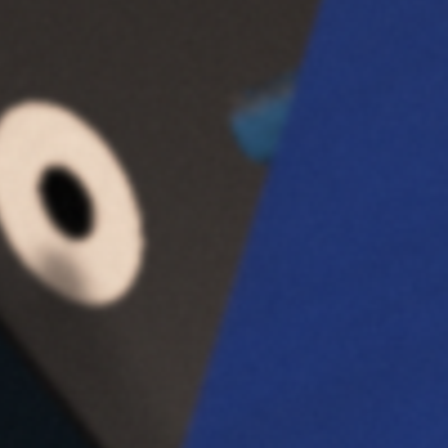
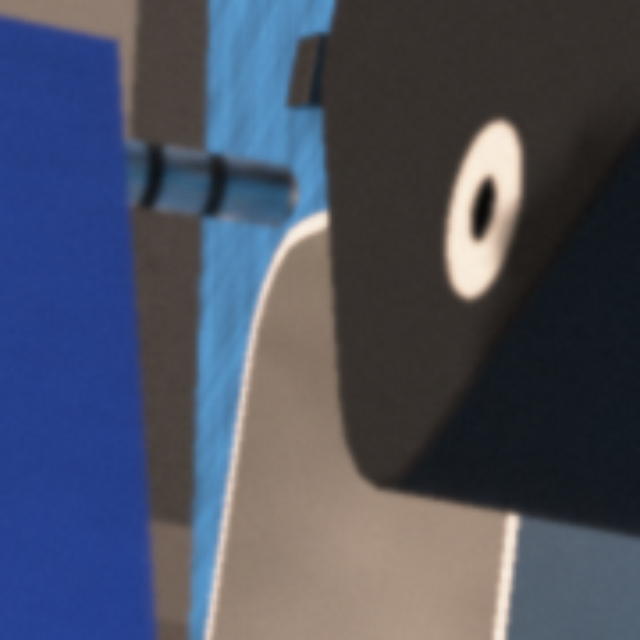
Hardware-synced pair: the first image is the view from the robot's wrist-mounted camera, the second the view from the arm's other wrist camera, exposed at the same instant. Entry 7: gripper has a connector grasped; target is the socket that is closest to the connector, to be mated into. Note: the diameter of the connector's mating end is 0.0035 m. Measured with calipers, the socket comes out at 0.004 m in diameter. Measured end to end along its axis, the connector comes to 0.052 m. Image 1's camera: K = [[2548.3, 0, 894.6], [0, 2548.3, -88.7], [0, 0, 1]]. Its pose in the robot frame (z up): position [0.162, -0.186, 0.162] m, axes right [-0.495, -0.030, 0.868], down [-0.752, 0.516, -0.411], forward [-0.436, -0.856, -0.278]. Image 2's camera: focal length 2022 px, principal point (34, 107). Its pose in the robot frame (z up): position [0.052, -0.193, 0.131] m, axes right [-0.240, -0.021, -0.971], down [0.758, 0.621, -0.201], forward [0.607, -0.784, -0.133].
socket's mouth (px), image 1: (66, 202)
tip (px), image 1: (249, 132)
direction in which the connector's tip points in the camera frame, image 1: [-0.86, 0.36, 0.35]
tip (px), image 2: (290, 196)
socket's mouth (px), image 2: (483, 209)
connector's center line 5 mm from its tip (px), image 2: (203, 184)
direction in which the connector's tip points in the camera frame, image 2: [0.97, 0.15, 0.20]
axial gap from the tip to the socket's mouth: 11.5 mm
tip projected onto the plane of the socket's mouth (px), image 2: (488, 237)
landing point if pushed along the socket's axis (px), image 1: (49, 228)

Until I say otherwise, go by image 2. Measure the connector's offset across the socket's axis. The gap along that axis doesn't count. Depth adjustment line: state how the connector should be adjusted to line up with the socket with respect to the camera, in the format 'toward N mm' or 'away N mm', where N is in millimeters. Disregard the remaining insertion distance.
away 1.6 mm

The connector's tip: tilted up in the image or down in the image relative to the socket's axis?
up

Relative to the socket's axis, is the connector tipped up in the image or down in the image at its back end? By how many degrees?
3 deg down

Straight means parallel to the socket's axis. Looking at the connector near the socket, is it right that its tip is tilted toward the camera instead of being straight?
No

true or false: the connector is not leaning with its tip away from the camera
false

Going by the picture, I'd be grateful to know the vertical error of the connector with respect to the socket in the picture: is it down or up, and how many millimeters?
Down, 1.5 mm

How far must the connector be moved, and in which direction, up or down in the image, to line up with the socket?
1.5 mm up
